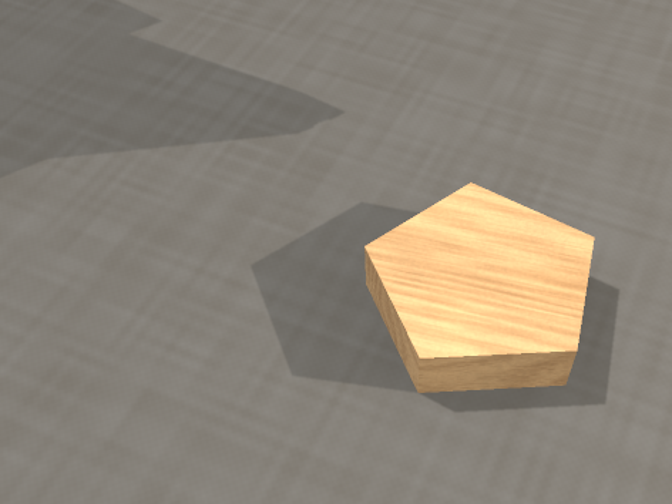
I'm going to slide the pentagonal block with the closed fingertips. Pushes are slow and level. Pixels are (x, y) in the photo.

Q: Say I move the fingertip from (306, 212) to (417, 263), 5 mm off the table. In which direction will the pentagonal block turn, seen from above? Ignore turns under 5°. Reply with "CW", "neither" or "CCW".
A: neither
